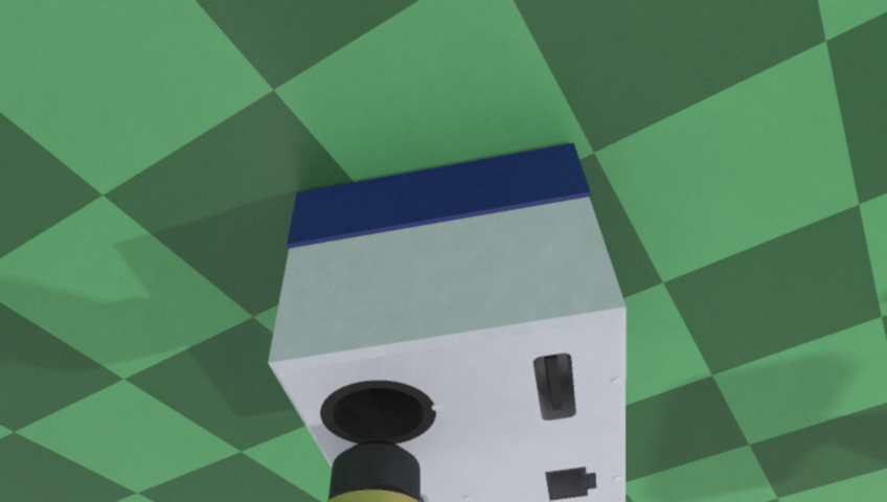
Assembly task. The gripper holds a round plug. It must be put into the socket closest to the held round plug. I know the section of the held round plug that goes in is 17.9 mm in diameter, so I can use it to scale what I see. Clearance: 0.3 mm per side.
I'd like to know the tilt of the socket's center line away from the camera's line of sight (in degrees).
57
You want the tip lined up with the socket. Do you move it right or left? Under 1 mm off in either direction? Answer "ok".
ok
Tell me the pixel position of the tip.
(376, 458)
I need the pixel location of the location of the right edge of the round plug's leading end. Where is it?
(407, 458)
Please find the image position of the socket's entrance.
(378, 414)
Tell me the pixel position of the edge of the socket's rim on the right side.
(424, 415)
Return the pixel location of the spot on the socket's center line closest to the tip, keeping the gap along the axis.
(377, 435)
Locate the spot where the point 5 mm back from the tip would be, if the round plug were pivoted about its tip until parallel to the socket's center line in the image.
(376, 480)
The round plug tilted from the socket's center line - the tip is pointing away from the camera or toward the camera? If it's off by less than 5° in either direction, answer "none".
none
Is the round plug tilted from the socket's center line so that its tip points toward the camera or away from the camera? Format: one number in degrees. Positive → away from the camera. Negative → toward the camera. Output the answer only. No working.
4
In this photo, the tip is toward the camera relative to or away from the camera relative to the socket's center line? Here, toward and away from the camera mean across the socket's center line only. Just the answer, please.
away
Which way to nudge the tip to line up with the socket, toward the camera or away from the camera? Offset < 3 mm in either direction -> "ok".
toward
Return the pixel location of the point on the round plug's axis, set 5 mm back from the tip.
(375, 479)
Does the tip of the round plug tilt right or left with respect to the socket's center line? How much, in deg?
1° right
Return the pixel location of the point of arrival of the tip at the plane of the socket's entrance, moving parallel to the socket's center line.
(377, 437)
